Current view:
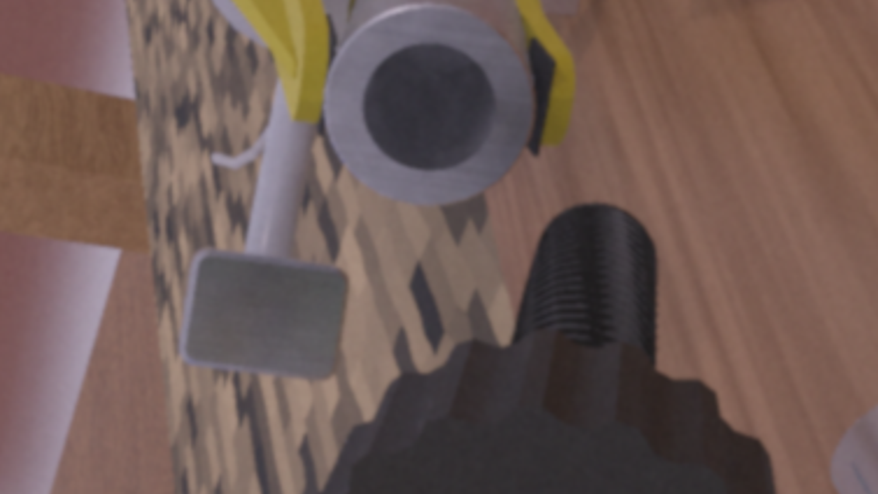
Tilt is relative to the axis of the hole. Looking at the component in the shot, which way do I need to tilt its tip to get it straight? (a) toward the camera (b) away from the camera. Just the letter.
a

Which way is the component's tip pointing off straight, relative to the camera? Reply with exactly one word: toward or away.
away

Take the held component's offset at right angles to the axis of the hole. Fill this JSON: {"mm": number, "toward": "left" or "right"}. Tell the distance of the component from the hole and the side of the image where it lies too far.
{"mm": 24.3, "toward": "right"}

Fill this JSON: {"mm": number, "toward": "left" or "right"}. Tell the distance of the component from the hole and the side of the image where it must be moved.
{"mm": 24.3, "toward": "left"}

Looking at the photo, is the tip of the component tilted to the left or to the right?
To the right.

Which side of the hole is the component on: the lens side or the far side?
the far side
